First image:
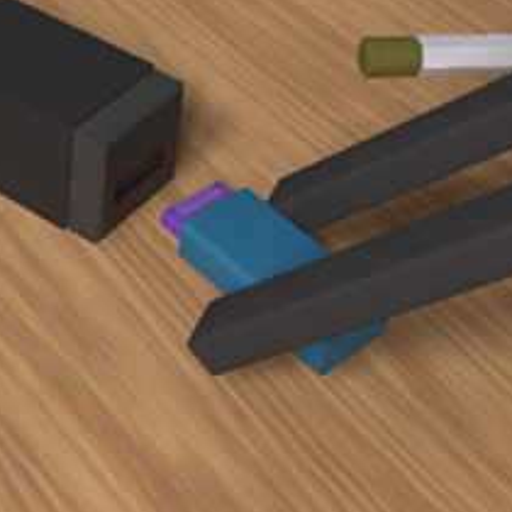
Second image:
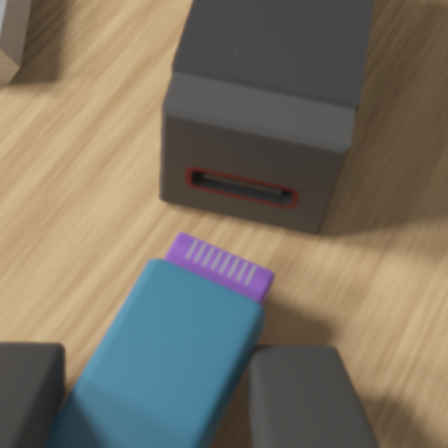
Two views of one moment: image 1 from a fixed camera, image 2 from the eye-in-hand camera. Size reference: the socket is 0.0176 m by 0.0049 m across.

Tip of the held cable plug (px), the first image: (190, 201)
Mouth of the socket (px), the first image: (140, 175)
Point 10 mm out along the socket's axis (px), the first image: (177, 195)
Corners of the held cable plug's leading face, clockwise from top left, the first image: (161, 211), (219, 178), (218, 193), (160, 225)
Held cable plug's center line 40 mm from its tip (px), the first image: (327, 314)
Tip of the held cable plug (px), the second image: (226, 256)
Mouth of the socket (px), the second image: (241, 187)
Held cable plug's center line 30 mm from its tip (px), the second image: (134, 431)
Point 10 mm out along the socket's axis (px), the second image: (229, 238)
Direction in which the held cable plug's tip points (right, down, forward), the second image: [0.42, -0.70, 0.58]
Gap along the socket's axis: 13.2 mm
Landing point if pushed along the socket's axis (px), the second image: (242, 188)
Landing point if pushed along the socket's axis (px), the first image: (140, 175)
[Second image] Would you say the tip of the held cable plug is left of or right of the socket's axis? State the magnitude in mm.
Right, 0.1 mm
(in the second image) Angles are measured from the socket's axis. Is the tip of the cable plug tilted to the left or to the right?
The tip is tilted to the right.
